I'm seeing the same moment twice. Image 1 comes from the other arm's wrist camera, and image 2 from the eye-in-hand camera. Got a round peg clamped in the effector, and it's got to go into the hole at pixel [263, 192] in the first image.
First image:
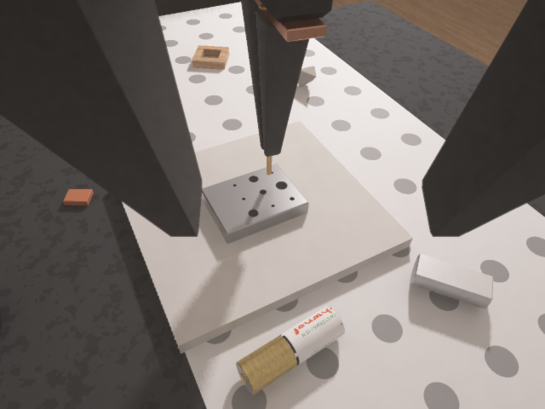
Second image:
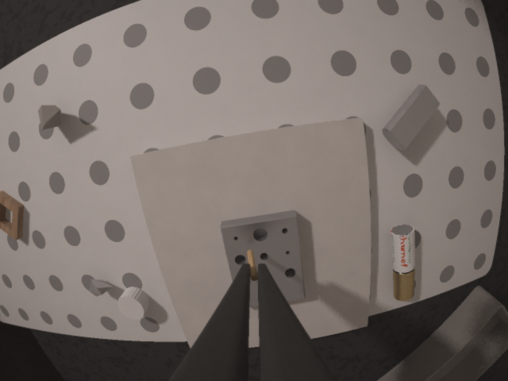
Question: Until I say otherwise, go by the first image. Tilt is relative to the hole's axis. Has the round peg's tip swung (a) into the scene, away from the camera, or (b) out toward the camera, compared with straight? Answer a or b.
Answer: a
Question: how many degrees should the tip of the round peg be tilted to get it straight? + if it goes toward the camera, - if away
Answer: +6°
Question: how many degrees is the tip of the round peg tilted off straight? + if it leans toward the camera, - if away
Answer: -6°
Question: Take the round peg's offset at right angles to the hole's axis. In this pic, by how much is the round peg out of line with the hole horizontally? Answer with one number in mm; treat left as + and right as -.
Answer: -4.5 mm
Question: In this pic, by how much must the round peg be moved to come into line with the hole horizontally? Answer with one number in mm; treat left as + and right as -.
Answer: +4.5 mm
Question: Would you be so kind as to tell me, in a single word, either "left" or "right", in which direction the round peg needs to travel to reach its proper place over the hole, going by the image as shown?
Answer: left
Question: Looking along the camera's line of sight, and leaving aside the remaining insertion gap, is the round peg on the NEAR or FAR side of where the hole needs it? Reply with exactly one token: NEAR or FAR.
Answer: FAR
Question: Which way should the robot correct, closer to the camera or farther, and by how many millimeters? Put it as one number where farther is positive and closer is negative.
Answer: -12.1 mm
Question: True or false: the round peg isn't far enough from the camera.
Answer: False
